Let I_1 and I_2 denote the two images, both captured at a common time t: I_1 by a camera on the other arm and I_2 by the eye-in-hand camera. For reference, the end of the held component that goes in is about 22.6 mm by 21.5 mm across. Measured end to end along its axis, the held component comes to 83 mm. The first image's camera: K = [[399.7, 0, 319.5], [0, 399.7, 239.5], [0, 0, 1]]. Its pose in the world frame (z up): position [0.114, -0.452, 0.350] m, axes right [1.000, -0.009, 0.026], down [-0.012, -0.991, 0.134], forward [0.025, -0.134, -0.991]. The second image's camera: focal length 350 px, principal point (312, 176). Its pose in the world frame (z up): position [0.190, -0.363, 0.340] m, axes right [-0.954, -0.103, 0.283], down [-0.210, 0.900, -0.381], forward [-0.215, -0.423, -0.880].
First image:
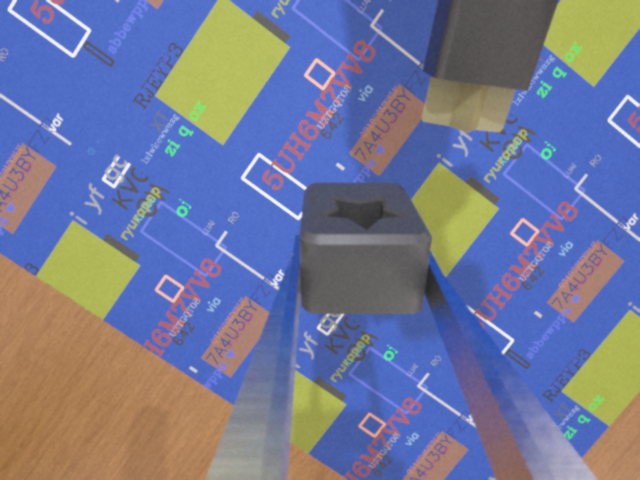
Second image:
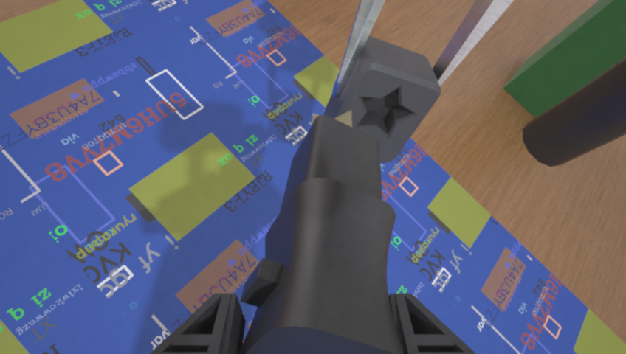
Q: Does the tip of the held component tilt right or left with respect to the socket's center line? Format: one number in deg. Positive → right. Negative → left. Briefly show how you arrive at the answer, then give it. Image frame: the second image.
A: Tip at (336, 132)
50 mm back along its center line: (324, 240)
If it were straight, that would be at (343, 247)
The difference has a component of 16.0 px left
At about 3.59 px/mm, that's 16.0 / 3.59 = 4.5 mm
Its tail end leans asin(4.5 / 50) = 5° that way, so its tip points right
=> 5
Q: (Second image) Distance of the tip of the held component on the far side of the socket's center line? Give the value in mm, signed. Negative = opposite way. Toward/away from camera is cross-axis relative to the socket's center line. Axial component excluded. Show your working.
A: The second image: tip at (336, 132), socket at (383, 113)
The first image: tip at (458, 124), socket at (362, 209)
Let g be the gap along the axis, d the offset away from the second image's camera, and s the offset to the right in the second image
s ≈ -20.3 mm
In the second image it looks 2.5 mm out along the axis: 0.61 g + 0.78 d + 0.08 s = 2.5
In the first image it looks 25.5 mm out along the axis: 0.93 g + 0.3 d - 0.23 s = 25.5
Solving: g = 27.7 mm, d = -16.4 mm
=> -16.4
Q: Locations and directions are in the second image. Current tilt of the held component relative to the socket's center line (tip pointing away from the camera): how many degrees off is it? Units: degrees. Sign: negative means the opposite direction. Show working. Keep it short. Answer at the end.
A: If it were straight, the held component would be seen about 40° from end-on
It's seen about 36° from end-on
Its tail end leans 40 - 36 = 4° toward the camera, so its tip points away from the camera
=> 4
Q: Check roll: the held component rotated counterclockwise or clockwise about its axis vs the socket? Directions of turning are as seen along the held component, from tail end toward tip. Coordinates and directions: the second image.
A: Clockwise
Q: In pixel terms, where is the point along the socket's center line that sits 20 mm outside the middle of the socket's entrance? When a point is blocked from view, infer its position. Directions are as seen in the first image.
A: (365, 148)
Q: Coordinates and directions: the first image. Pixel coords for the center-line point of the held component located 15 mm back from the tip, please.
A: (473, 68)
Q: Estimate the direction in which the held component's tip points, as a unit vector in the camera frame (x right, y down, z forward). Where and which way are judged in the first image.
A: [-0.12, 0.88, 0.46]
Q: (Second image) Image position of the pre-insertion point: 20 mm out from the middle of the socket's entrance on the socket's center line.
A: (390, 142)
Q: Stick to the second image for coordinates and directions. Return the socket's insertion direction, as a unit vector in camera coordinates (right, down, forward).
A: [0.01, -0.73, 0.68]
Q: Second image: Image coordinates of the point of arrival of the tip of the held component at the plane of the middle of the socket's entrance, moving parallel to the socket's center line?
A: (333, 91)
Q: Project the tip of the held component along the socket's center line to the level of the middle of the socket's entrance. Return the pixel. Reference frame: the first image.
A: (444, 214)
